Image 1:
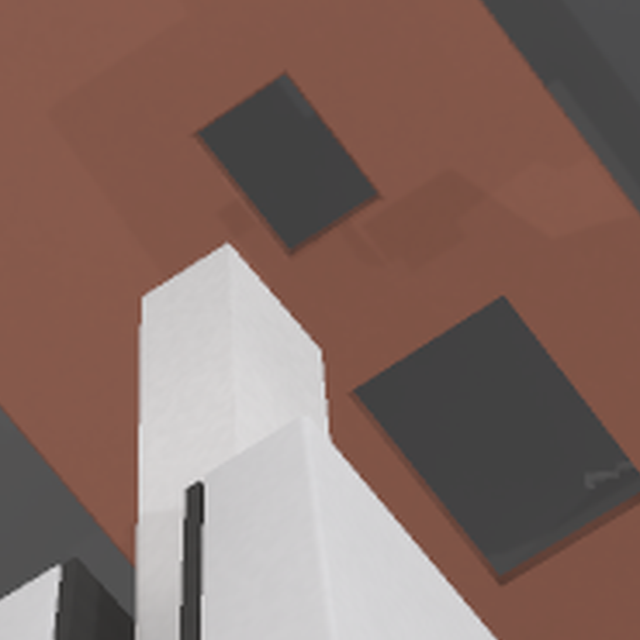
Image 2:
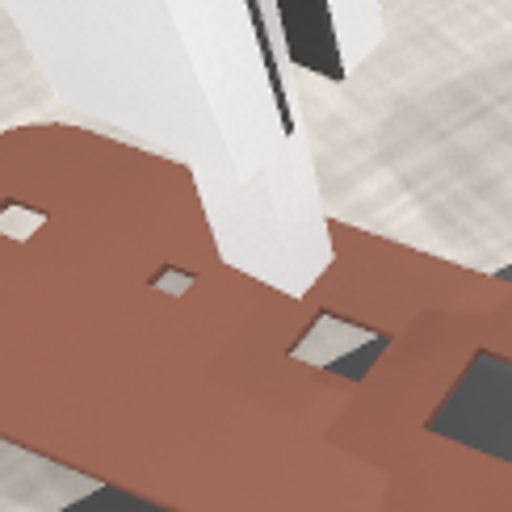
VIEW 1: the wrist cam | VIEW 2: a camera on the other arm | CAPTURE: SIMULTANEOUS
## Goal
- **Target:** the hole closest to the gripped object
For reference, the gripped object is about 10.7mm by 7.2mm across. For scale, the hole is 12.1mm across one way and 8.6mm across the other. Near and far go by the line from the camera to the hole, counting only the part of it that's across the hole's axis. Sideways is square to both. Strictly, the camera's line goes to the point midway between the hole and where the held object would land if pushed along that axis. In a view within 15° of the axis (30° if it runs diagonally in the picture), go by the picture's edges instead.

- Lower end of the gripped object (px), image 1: (232,324)
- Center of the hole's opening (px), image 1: (286,168)
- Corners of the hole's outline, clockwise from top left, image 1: (192,137), (285,74), (380,198), (288,259)
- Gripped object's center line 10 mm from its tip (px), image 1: (235,409)
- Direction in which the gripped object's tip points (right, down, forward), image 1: [-0.03, -0.44, 0.90]
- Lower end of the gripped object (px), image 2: (278,259)
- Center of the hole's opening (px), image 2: (339,343)
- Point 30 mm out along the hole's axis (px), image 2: (270,189)
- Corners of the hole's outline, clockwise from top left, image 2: (320,307), (394,335), (358,381), (283,352)
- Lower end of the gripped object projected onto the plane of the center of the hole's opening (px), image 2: (328,365)
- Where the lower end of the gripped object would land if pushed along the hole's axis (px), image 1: (253,202)

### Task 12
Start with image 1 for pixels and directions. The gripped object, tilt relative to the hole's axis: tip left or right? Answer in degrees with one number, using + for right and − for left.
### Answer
-7

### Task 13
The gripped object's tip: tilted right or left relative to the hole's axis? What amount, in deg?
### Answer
7 degrees left

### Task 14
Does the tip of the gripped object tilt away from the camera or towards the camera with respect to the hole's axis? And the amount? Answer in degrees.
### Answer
7 degrees towards

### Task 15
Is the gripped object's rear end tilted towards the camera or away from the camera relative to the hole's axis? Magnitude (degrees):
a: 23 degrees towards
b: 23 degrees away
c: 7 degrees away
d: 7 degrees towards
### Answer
c

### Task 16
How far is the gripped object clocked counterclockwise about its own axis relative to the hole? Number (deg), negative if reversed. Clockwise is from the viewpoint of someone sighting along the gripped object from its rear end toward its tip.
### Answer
-1

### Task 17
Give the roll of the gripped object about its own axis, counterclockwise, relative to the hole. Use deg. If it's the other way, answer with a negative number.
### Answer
-1

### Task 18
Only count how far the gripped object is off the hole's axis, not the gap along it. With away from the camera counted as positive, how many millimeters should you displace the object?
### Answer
-3 mm

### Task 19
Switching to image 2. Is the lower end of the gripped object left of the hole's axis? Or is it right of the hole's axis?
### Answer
Left

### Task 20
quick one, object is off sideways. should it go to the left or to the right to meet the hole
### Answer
to the right
